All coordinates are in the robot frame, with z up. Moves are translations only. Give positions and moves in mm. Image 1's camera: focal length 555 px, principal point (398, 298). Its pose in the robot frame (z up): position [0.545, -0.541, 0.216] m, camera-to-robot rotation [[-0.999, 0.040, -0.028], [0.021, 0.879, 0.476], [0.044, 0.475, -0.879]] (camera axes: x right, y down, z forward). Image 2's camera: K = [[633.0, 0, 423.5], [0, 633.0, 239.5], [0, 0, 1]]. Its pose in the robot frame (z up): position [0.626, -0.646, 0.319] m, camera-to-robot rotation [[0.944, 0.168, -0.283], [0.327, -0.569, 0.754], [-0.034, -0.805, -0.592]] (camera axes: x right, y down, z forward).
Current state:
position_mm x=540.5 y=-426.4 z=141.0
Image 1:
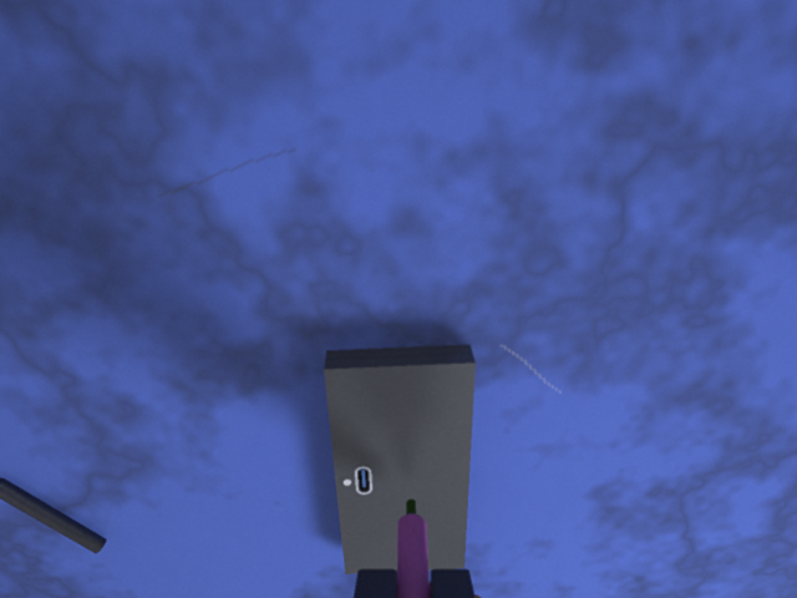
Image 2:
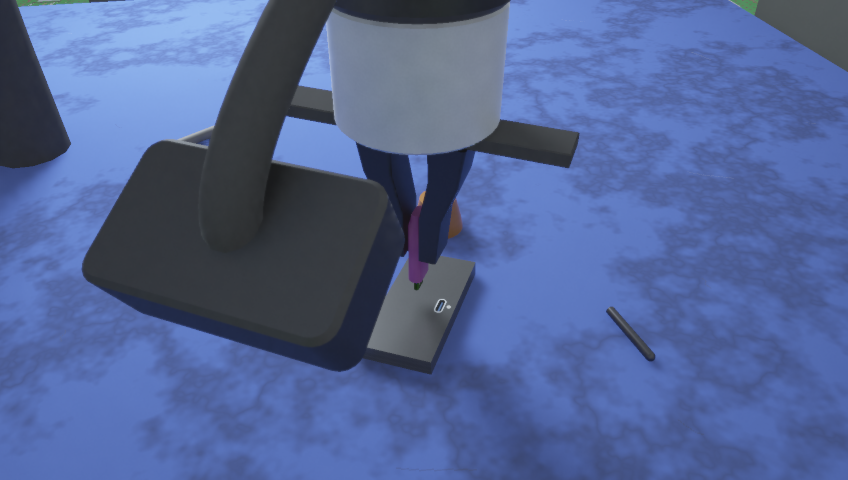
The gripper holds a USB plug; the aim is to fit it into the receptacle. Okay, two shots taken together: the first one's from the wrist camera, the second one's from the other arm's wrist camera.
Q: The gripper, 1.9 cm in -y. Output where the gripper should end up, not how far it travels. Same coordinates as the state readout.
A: x=540.5 y=-445.4 z=141.0
